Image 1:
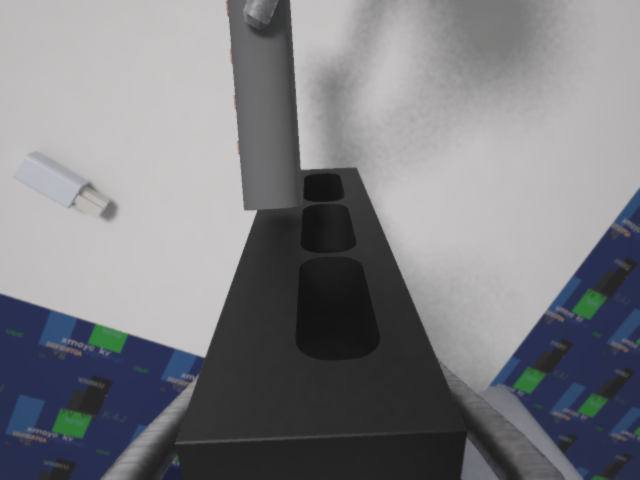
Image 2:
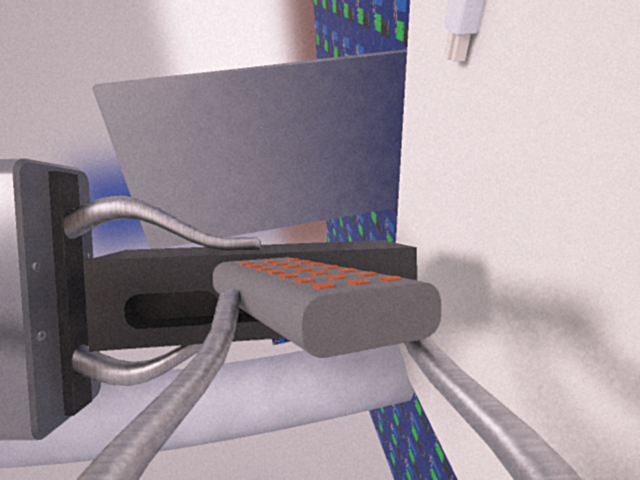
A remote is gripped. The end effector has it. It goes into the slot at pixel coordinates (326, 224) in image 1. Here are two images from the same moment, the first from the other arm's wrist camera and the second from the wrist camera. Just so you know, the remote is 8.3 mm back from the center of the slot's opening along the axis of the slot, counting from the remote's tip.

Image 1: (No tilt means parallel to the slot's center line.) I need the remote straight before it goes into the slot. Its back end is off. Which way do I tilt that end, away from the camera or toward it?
Toward the camera.

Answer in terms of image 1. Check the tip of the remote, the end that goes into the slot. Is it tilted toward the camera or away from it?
Toward the camera

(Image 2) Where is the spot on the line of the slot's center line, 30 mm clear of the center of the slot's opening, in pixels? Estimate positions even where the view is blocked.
(270, 319)

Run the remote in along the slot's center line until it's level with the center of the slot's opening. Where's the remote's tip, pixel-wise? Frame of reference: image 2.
(258, 273)

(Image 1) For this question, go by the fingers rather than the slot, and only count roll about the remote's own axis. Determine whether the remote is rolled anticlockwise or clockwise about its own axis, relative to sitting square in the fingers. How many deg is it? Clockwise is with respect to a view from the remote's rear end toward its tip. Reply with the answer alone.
0°

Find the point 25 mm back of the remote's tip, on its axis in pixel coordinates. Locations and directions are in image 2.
(276, 282)

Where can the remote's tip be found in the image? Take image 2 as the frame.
(258, 275)

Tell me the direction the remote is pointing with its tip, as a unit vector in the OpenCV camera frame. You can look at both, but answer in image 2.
[-0.44, -0.03, 0.90]

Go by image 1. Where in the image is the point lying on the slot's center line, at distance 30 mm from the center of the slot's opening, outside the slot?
(323, 130)

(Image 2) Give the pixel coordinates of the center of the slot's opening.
(268, 304)

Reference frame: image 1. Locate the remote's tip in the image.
(276, 207)

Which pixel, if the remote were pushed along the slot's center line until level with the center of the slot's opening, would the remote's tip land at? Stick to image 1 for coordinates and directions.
(279, 232)

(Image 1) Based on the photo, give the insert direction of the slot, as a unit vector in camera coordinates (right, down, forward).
[0.04, 0.92, 0.40]

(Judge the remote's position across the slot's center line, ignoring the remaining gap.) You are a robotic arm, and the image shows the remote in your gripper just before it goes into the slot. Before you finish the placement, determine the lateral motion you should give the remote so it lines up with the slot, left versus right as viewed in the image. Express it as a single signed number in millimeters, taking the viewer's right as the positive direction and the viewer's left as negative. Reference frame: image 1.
+15.3 mm

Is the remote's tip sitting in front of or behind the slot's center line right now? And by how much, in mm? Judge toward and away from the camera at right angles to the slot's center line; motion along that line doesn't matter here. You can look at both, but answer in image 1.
4.0 mm in front

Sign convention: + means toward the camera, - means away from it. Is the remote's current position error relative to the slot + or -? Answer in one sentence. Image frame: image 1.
The error is +.

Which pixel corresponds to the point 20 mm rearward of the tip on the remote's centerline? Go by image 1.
(272, 140)

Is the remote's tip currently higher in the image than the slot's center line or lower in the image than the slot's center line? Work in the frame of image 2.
higher

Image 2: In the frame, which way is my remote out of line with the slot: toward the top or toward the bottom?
top
